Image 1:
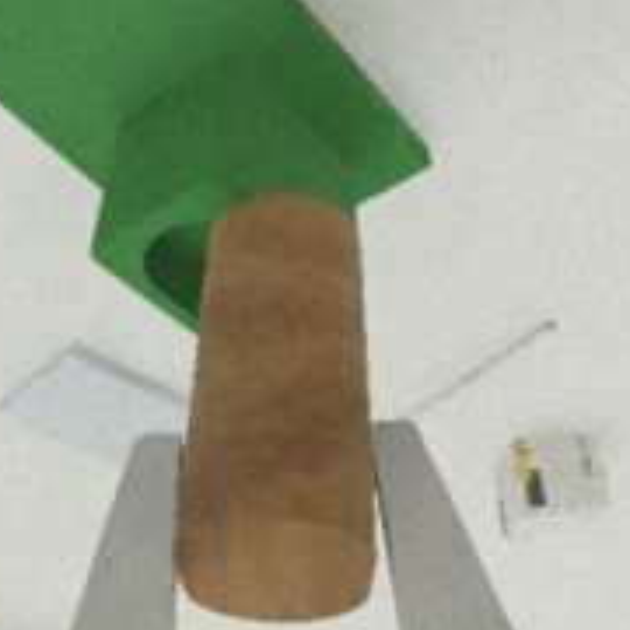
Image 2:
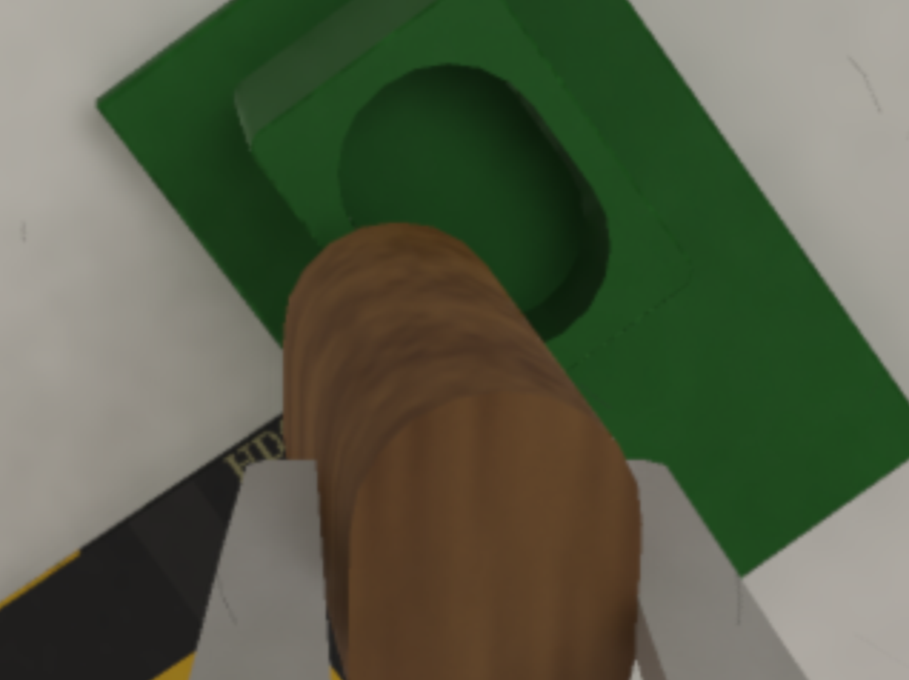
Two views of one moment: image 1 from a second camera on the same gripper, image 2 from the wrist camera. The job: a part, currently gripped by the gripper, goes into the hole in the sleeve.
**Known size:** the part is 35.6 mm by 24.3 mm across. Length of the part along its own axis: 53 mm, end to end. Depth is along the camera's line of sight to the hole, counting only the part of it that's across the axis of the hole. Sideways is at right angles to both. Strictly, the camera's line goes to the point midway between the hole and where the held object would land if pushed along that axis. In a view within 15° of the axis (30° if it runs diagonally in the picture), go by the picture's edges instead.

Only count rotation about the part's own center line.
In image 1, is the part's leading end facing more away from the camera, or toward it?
Away

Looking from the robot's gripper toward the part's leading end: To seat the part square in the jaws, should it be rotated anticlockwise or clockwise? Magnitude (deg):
0 degrees
